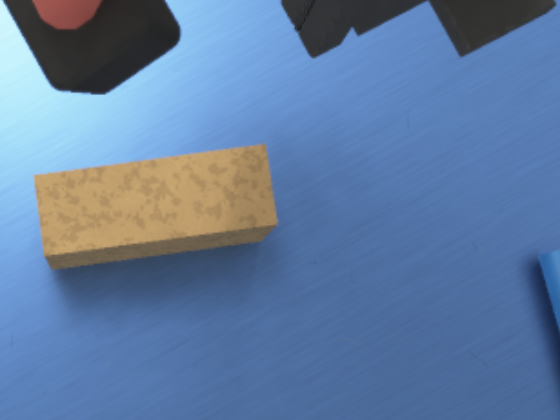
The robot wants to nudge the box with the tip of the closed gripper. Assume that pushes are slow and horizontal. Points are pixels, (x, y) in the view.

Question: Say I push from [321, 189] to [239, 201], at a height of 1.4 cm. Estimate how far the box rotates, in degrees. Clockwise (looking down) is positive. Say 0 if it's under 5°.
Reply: 0
